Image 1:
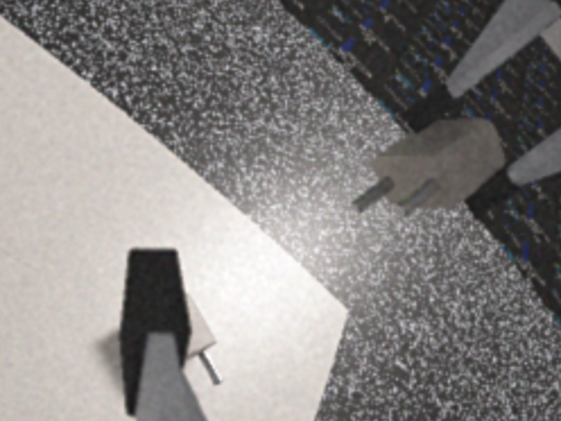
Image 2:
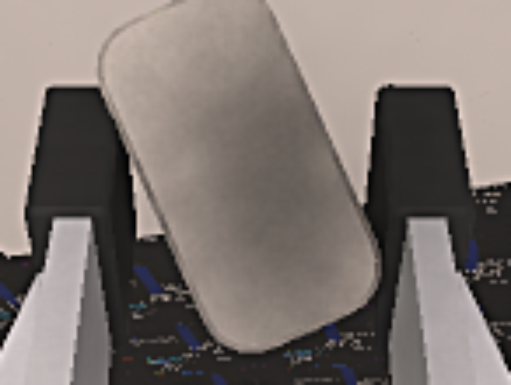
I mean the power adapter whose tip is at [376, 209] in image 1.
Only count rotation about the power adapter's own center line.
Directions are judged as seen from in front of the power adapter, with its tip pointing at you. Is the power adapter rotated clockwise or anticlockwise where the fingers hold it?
Clockwise
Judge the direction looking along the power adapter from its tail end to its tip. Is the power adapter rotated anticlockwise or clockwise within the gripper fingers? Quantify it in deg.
Anticlockwise, 24.1 degrees
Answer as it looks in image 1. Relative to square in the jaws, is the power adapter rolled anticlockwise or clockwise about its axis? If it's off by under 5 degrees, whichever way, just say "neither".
Clockwise
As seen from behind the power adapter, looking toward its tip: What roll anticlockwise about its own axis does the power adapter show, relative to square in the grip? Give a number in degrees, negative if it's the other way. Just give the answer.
24.1
